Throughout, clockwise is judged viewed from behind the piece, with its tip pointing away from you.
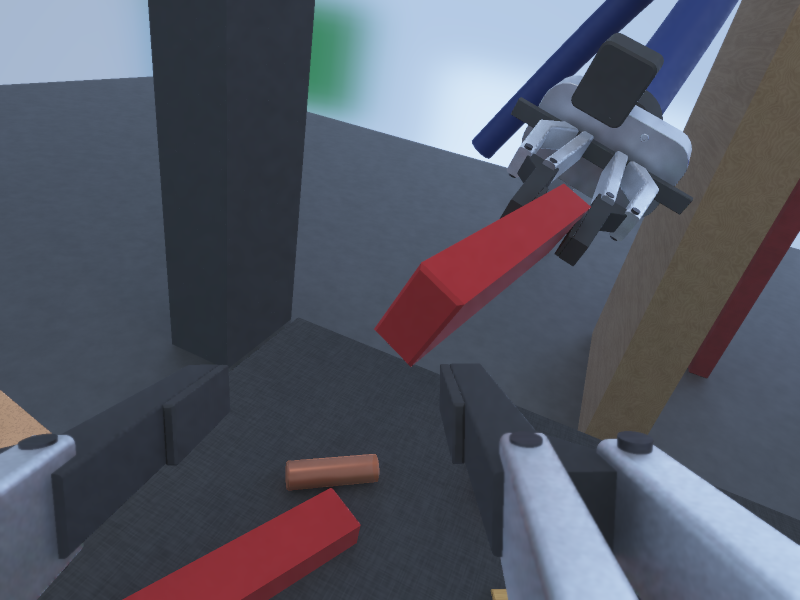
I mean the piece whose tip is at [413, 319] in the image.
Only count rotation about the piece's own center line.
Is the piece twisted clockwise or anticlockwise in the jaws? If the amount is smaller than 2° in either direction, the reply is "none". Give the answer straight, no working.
Anticlockwise
